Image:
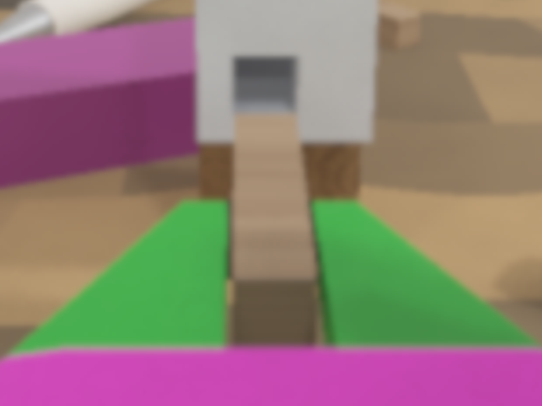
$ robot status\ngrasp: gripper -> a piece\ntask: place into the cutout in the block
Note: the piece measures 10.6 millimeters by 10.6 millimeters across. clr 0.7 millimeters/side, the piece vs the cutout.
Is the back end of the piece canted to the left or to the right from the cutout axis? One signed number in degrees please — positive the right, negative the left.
0
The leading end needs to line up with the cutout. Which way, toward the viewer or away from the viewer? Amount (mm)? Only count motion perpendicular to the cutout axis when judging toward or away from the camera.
6 mm toward
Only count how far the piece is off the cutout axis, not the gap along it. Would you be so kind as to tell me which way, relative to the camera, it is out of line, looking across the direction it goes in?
Away from the camera
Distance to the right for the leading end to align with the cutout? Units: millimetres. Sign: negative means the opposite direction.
1
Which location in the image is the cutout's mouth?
(265, 86)
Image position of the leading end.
(265, 140)
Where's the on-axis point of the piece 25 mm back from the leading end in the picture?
(268, 210)
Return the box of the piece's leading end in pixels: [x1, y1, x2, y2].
[237, 114, 293, 166]
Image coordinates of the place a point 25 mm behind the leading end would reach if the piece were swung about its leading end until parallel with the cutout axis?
(268, 209)
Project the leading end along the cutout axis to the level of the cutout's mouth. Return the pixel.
(263, 115)
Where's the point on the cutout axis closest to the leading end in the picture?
(266, 110)
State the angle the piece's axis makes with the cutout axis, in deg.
0
